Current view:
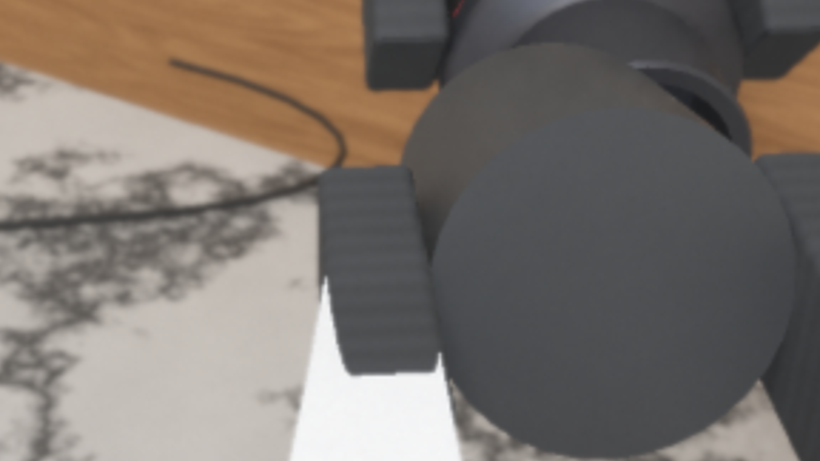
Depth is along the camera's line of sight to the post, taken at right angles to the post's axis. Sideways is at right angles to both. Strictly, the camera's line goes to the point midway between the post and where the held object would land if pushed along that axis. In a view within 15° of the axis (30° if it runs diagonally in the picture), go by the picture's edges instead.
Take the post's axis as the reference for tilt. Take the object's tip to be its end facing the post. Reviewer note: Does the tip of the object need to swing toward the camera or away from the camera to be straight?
The tip needs to swing 15° toward the camera.
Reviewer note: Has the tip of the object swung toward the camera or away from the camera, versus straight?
The tip has swung 15° away from the camera.
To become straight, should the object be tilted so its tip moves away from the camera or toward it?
It should be tilted so its tip moves toward the camera.
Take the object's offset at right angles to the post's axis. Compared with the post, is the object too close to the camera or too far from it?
Too close
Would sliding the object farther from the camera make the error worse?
No
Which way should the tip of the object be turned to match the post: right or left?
Right
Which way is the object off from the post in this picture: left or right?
left
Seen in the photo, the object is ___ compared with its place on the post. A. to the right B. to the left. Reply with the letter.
B
